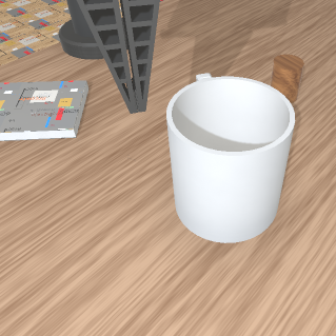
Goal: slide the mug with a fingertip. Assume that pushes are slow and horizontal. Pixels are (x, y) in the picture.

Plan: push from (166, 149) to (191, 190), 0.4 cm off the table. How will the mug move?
It slides, and turns counterclockwise by about 10° (seen from above).
